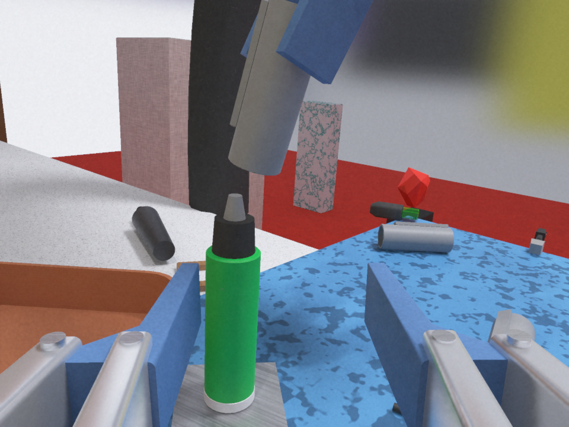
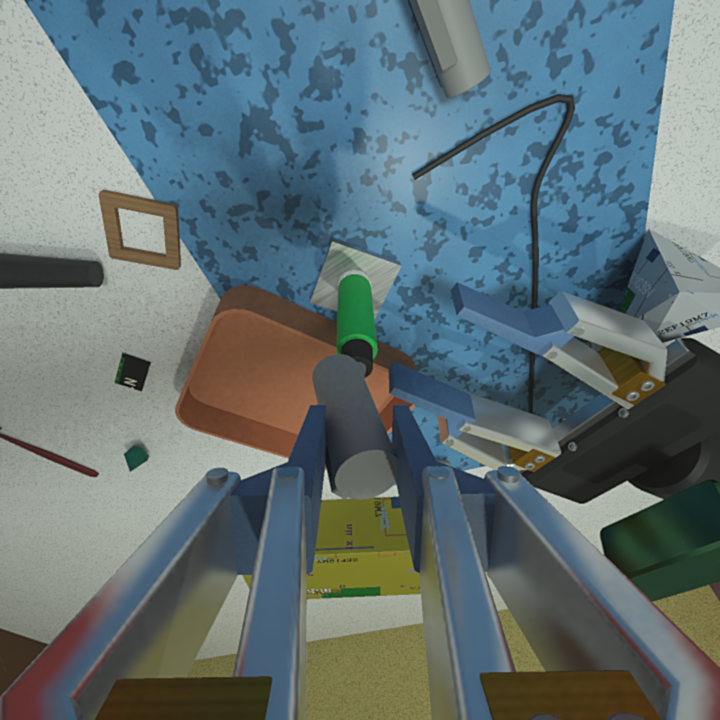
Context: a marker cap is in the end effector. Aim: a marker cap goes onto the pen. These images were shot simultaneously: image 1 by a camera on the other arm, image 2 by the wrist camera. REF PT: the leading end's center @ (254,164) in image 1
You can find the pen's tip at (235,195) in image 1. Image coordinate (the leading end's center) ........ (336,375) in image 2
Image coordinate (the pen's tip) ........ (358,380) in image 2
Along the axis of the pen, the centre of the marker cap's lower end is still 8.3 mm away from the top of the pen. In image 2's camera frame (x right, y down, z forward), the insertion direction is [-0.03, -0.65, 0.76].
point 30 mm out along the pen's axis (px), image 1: (238,105)
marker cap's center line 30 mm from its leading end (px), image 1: (277,83)
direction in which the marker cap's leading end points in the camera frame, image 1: [-0.29, 0.88, 0.37]
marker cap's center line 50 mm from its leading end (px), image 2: (364,463)
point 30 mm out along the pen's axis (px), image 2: (360,434)
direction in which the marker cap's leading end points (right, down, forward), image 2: [-0.22, -0.51, 0.83]
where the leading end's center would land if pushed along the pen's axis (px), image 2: (336,361)
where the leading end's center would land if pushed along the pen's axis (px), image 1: (253,186)
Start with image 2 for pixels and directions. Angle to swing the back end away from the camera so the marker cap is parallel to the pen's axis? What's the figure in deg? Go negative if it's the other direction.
+9
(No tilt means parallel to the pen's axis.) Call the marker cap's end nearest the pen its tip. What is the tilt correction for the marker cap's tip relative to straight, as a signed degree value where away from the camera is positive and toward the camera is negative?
-9°
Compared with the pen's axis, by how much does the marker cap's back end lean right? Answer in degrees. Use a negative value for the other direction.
+11
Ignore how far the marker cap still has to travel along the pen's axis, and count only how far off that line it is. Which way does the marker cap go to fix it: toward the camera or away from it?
Away from the camera, 11.1 mm.
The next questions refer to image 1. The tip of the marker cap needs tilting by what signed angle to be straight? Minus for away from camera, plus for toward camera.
+6°
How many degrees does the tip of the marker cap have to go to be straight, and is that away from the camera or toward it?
6°, toward the camera
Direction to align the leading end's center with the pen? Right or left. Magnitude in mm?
left, 6.4 mm
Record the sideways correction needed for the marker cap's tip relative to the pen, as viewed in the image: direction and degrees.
Right, 13°
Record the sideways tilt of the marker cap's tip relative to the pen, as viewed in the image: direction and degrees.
Left, 13°
